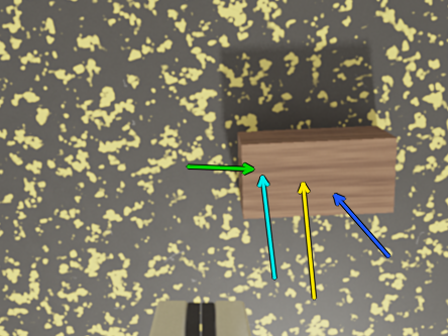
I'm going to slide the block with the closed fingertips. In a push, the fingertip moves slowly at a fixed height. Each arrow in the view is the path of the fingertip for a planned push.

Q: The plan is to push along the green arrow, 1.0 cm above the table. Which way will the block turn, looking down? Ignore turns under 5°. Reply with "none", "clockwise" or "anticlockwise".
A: none
